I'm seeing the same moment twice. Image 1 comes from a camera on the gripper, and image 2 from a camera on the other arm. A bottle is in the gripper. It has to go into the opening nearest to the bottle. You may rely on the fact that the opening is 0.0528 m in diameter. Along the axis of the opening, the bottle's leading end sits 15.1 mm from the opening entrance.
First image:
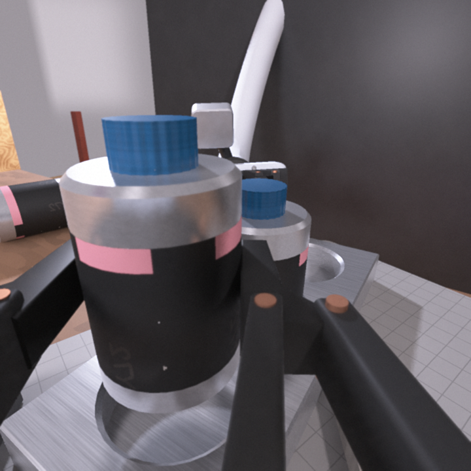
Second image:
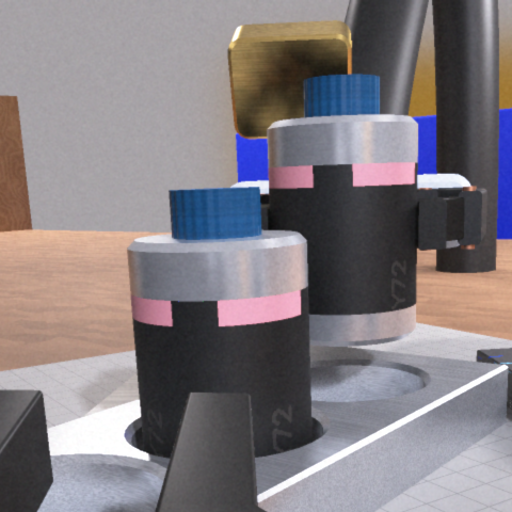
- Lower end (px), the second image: (344, 333)
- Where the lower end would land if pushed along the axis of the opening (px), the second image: (345, 377)
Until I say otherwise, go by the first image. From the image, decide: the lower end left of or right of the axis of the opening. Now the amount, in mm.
Left, 0.3 mm
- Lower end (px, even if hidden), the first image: (173, 357)
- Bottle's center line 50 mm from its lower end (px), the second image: (342, 176)
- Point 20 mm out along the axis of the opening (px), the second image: (344, 319)
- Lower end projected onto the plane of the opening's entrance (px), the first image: (175, 388)
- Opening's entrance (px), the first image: (176, 385)
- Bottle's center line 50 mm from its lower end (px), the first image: (160, 224)
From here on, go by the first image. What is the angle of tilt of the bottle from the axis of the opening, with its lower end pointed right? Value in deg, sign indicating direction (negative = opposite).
0
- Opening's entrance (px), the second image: (344, 378)
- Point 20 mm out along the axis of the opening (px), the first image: (172, 343)
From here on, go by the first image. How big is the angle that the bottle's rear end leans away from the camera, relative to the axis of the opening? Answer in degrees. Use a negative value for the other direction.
0
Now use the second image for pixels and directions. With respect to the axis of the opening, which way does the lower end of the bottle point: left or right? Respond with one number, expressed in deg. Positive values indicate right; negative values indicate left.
0
